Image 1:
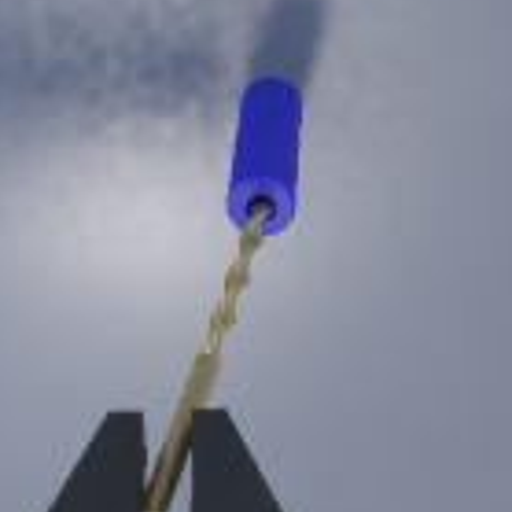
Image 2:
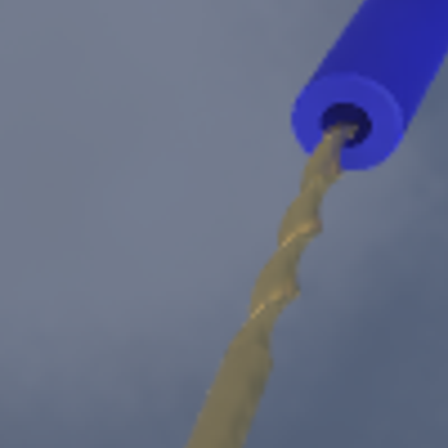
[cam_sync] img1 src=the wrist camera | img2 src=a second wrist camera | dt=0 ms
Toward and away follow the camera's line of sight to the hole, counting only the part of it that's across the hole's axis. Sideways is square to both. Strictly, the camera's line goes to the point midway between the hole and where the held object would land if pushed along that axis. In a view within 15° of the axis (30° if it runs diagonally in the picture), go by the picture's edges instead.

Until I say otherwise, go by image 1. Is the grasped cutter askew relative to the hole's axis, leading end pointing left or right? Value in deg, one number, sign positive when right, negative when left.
9.1
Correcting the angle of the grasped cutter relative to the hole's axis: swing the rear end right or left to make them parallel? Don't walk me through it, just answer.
Right
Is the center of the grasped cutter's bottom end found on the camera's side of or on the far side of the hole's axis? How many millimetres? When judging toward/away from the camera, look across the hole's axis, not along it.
Camera's side, 0.3 mm
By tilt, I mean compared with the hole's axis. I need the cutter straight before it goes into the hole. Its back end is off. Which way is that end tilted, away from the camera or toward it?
Away from the camera.
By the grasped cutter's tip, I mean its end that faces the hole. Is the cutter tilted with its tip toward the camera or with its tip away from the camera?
It's tilted 5.5° with its tip toward the camera.
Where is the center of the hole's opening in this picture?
(260, 208)
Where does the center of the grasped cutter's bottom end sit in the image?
(263, 208)
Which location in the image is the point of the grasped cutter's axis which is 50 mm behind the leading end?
(172, 460)
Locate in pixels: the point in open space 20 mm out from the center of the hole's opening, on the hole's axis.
(252, 289)
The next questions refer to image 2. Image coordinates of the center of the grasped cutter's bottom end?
(340, 131)
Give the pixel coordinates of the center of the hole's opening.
(346, 125)
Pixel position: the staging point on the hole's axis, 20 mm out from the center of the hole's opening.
(255, 273)
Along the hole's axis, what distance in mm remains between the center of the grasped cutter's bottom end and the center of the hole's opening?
0.5 mm
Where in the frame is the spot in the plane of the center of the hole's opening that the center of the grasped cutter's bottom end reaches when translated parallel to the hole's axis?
(342, 128)
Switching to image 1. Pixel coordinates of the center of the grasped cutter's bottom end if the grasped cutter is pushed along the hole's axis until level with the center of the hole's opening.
(263, 207)
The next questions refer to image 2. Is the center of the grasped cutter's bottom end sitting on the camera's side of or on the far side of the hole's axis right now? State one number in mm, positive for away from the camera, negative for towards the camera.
0.5
